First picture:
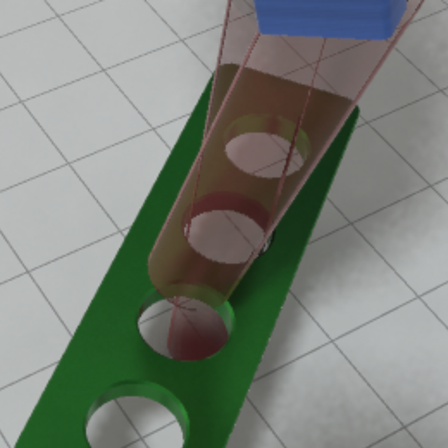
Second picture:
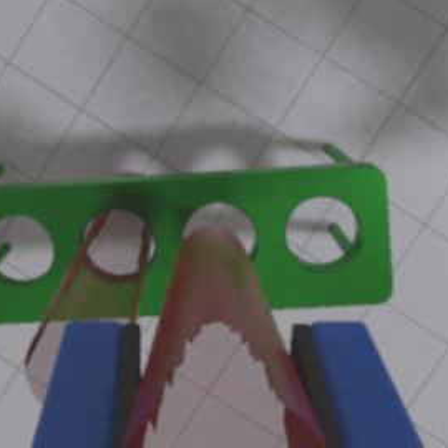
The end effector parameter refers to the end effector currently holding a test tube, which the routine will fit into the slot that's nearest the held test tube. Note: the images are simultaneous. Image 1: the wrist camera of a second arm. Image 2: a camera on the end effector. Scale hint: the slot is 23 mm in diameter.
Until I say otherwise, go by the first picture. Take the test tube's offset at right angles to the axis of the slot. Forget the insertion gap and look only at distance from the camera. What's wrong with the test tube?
Too far from the camera.

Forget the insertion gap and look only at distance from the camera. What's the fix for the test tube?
Move it toward the camera.

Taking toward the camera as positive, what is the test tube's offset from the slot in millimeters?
-3.1 mm

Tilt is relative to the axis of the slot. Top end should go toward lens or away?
away

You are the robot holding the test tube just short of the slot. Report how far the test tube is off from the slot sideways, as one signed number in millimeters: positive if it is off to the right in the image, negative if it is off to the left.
-1.0 mm

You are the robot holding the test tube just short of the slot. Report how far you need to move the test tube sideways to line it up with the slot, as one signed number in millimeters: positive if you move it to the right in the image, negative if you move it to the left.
+1.0 mm

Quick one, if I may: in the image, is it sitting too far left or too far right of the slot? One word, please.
left

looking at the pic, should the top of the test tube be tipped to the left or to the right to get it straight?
left
